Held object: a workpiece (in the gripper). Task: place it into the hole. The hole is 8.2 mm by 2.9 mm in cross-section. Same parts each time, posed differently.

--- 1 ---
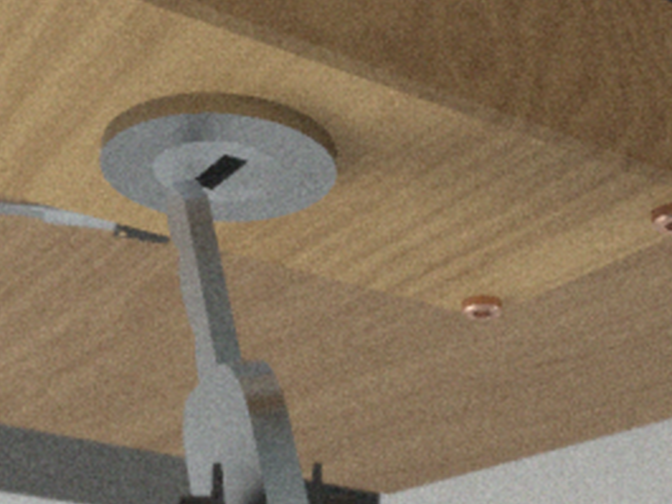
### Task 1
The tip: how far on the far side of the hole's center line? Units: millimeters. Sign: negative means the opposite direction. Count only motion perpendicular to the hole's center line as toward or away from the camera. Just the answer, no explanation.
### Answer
1.3
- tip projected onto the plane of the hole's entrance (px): (182, 175)
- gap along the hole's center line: 1.1 mm

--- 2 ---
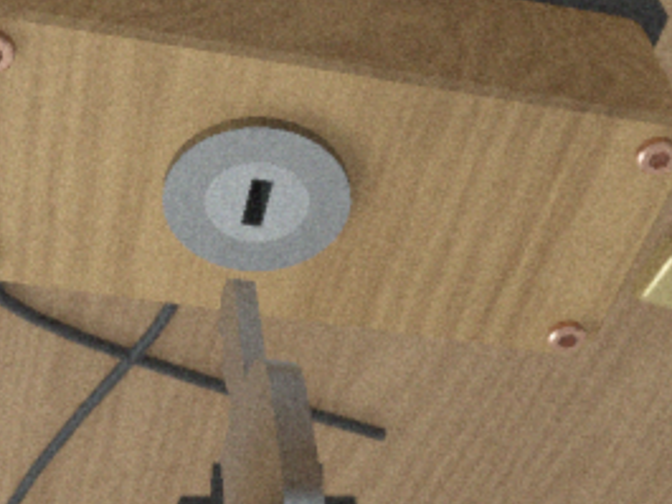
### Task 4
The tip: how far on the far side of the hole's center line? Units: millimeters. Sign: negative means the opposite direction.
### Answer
-2.5
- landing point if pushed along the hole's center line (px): (235, 188)
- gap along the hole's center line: 18.6 mm

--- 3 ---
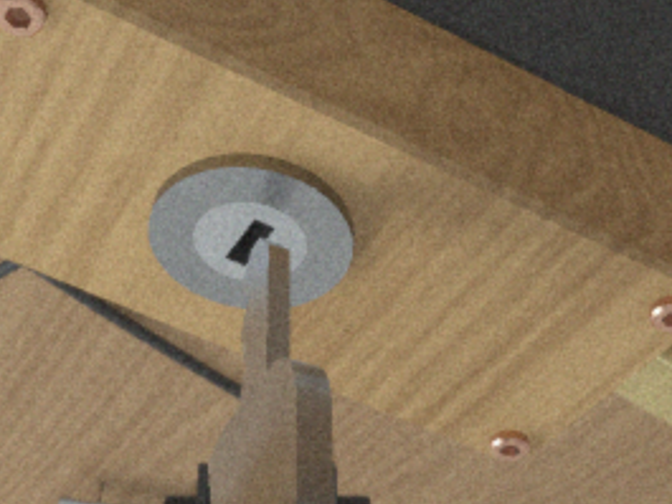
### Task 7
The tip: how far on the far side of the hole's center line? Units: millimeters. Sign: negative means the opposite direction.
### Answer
-4.4
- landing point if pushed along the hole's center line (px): (270, 220)
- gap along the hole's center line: 4.4 mm

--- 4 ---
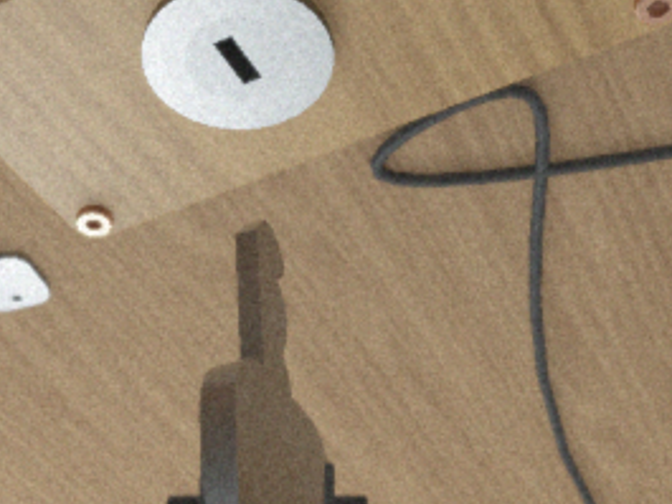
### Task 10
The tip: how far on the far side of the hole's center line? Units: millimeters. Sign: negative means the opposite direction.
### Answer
0.6
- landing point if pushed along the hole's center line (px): (263, 65)
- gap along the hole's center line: 28.3 mm
